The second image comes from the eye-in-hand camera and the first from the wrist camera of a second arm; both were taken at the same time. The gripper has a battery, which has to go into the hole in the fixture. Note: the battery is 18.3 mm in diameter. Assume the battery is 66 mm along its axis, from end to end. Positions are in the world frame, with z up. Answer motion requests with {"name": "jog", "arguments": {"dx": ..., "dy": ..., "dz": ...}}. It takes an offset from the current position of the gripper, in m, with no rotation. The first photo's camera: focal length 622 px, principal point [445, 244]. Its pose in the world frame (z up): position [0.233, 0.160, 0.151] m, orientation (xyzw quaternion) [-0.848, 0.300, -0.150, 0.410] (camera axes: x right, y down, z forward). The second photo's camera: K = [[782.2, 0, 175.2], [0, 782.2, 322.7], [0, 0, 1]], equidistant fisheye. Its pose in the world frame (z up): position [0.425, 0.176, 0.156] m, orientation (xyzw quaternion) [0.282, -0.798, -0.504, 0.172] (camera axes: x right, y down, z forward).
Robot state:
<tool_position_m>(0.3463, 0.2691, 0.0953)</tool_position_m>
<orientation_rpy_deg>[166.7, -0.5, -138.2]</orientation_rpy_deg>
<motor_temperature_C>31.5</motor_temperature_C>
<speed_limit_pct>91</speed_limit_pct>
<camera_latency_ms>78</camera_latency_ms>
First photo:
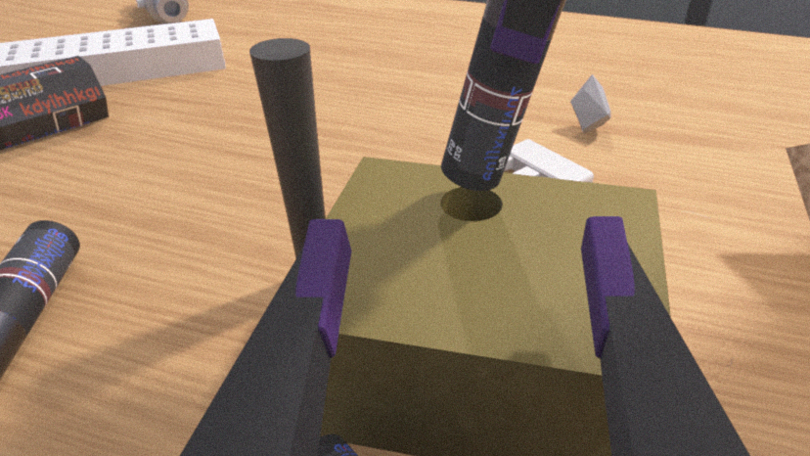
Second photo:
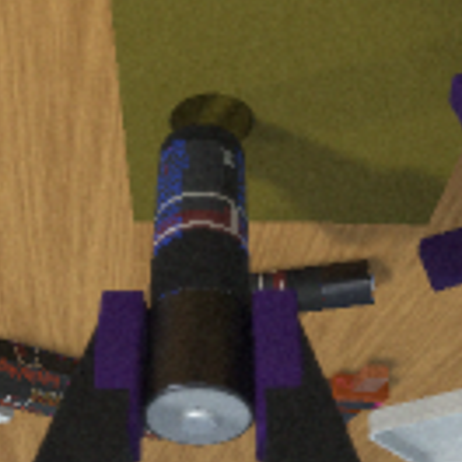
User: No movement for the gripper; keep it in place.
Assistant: {"name": "jog", "arguments": {"dx": 0.0000, "dy": 0.0000, "dz": 0.0000}}
